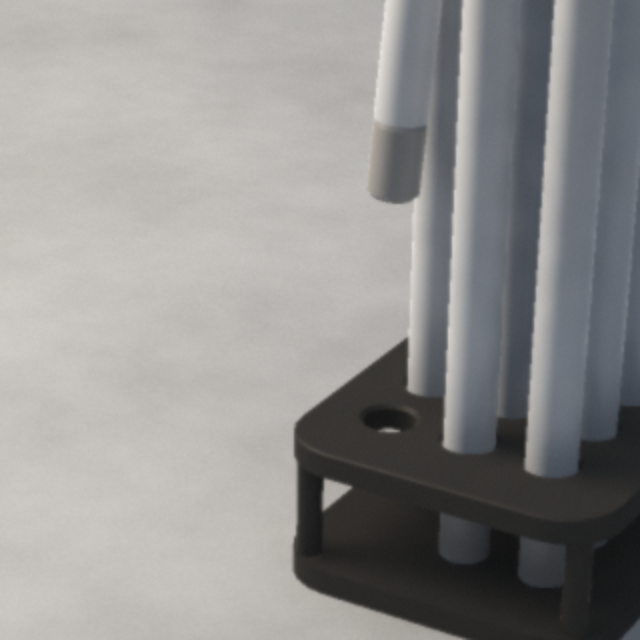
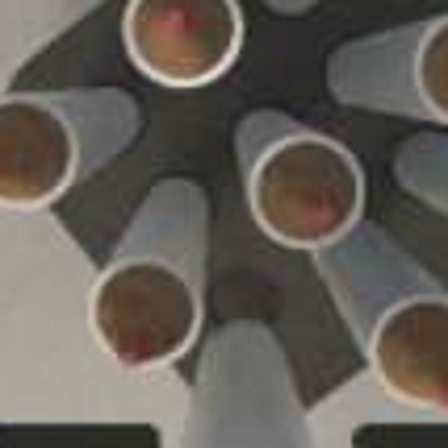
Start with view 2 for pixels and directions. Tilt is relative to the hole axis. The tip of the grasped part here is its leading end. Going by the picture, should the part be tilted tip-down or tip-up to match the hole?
tip-up
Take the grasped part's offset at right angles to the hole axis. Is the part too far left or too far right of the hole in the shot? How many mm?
Left, 1.0 mm
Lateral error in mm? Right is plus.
-1.0 mm
